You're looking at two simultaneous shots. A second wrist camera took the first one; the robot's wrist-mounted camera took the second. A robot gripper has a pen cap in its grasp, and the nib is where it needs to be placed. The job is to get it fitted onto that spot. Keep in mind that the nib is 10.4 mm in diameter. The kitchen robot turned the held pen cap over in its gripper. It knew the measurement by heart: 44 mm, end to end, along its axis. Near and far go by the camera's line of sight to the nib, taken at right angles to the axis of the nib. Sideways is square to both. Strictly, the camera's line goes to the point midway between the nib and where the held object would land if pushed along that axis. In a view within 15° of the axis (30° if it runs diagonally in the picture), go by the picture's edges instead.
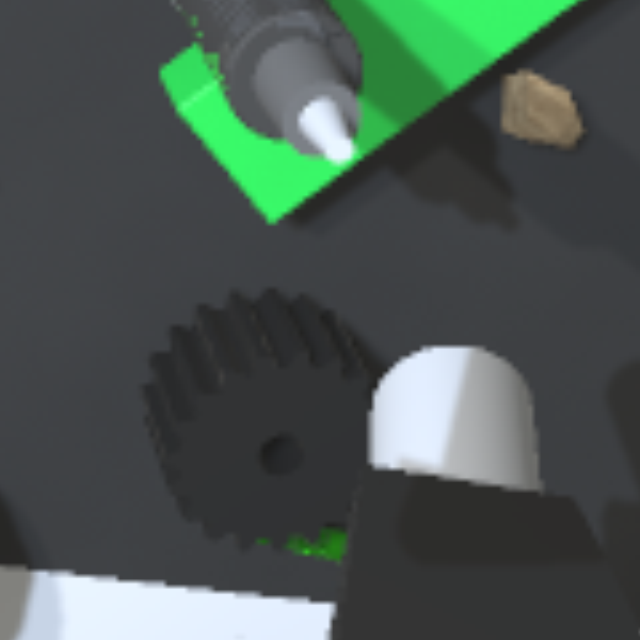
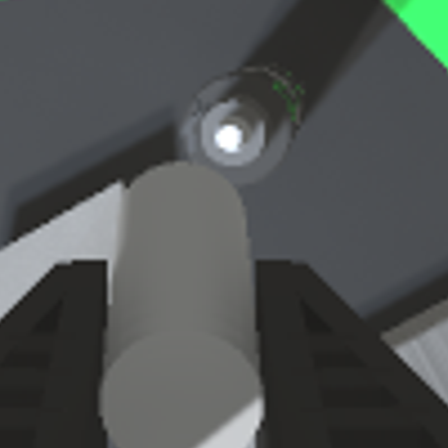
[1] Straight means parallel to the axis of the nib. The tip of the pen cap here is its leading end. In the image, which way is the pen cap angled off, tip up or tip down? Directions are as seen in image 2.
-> Tip up

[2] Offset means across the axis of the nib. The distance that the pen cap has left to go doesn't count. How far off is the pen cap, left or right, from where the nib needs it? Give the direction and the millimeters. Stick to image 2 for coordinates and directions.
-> 1.6 mm left

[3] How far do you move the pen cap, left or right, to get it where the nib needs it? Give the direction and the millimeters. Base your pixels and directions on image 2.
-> 1.6 mm right

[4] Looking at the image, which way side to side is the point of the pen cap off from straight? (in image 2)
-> Left

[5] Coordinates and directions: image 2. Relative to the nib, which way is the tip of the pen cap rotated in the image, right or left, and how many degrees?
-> Left, 5 degrees

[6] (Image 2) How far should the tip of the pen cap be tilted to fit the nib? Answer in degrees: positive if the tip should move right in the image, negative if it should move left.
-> +5°

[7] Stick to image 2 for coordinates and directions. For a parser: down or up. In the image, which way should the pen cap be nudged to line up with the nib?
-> up

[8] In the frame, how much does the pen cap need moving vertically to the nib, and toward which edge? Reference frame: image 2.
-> 5.8 mm, toward the top edge
